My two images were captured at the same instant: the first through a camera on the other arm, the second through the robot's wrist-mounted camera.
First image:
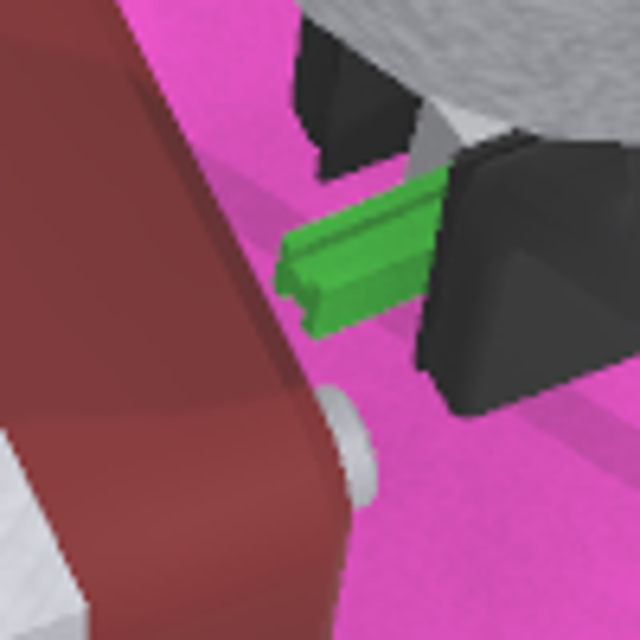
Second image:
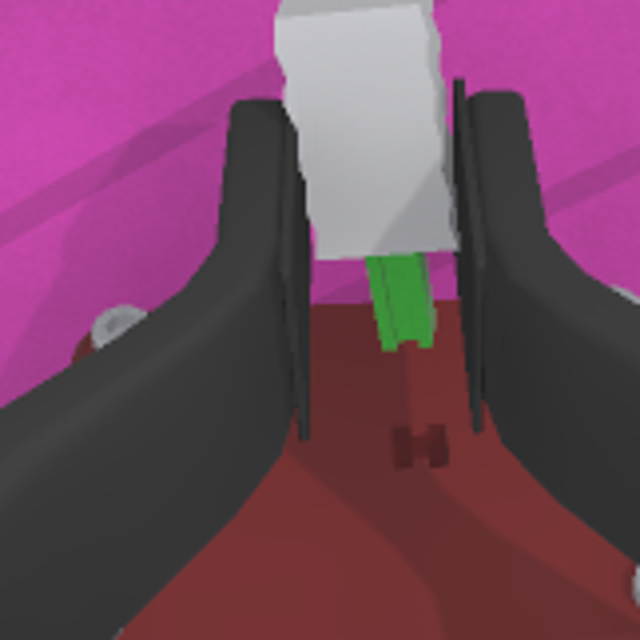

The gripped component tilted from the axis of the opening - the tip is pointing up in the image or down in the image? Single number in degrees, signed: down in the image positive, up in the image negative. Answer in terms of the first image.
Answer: +2
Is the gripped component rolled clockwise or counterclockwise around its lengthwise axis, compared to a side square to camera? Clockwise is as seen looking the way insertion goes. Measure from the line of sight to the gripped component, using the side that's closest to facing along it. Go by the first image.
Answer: clockwise
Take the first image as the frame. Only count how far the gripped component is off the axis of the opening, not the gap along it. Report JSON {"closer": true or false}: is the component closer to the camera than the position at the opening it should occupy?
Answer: {"closer": false}
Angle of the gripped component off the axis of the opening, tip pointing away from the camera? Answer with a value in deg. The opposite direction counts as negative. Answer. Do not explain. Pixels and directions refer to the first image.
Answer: -10
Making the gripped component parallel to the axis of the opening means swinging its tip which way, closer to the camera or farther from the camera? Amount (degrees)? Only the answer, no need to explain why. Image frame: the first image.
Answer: farther, 10°
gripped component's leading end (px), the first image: [296, 289]
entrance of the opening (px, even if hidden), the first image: [145, 312]
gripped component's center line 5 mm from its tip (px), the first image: [374, 256]
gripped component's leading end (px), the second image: [409, 333]
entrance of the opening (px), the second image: [419, 446]
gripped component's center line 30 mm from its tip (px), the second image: [355, 10]
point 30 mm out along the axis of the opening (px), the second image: [413, 176]
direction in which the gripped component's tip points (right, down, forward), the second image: [0.07, 0.84, 0.53]
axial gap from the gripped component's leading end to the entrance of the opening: 9 mm
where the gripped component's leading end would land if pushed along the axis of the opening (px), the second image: [411, 407]
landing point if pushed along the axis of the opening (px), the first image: [138, 348]
